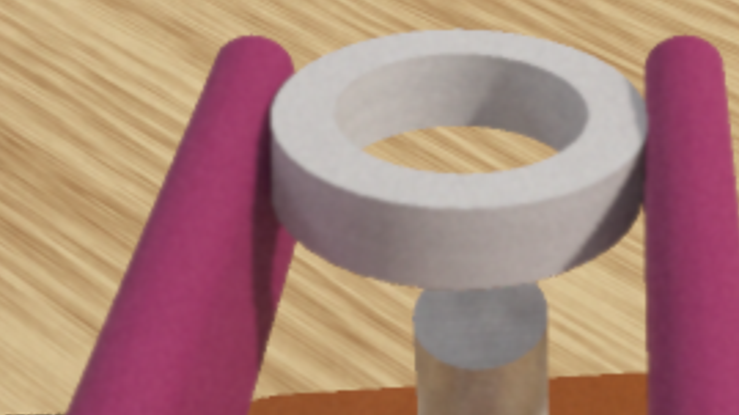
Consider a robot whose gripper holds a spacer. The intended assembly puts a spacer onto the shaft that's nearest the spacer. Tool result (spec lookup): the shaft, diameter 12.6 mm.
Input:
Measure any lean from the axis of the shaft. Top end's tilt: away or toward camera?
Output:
away

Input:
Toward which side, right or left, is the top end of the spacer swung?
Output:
right

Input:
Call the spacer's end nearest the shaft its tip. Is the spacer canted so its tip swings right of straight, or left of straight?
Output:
Left

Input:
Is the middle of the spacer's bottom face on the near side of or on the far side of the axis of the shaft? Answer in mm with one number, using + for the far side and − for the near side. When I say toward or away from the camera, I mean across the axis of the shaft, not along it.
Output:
1.1

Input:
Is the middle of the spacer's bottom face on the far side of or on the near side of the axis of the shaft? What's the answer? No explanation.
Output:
Far side
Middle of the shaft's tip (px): x=480, y=314
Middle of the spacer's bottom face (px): x=459, y=186
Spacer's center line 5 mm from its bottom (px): x=461, y=135
